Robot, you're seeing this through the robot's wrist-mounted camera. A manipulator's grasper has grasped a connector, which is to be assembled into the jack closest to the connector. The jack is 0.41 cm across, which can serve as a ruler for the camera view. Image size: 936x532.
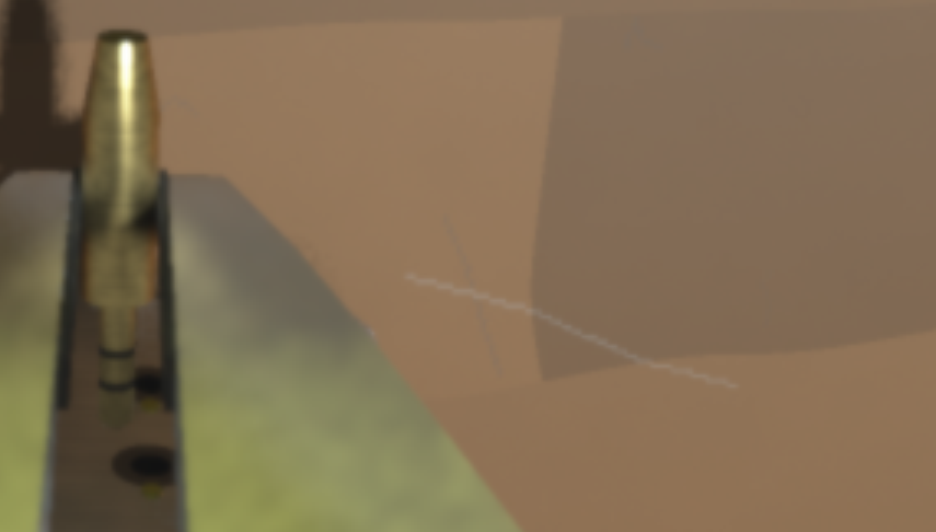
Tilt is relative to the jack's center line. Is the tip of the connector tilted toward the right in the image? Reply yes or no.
yes
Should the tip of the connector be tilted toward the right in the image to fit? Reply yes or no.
no
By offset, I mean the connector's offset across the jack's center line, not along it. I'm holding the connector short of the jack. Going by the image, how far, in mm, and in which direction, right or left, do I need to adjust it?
3.7 mm, right
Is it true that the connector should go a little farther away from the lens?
No
